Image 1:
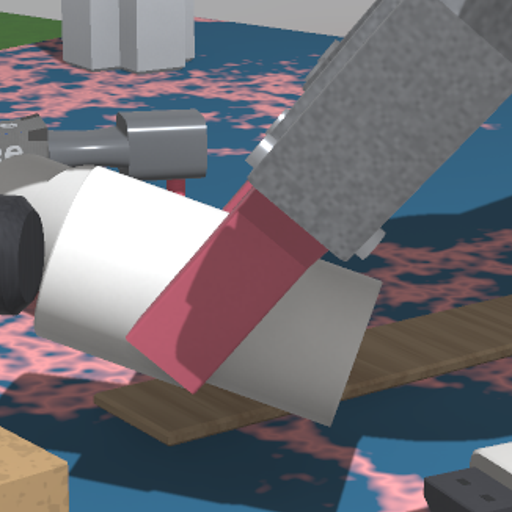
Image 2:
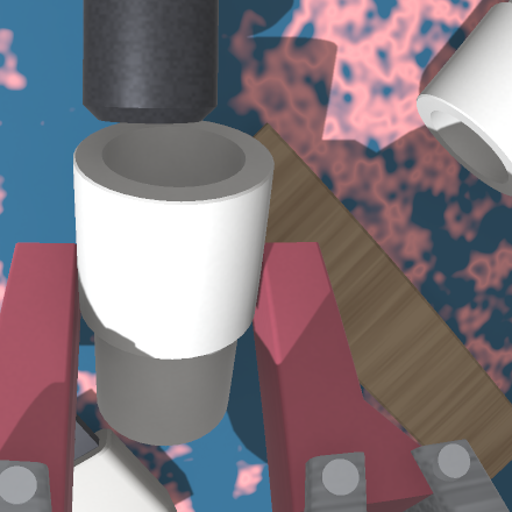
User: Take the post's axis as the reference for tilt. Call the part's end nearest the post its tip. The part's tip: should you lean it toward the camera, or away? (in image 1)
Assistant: away

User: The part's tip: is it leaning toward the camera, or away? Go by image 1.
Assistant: toward

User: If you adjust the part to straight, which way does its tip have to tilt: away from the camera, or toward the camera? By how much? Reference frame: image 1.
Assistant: Away from the camera, 6 degrees

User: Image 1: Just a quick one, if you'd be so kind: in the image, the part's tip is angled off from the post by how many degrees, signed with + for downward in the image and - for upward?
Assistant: -16°

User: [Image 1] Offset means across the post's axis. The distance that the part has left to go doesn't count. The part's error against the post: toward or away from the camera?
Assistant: Away

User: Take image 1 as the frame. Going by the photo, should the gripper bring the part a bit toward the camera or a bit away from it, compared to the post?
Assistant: A bit toward the camera, 3 mm.

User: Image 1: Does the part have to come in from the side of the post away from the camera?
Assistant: Yes

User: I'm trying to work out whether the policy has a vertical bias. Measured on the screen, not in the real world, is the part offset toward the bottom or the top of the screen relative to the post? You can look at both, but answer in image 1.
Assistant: Top
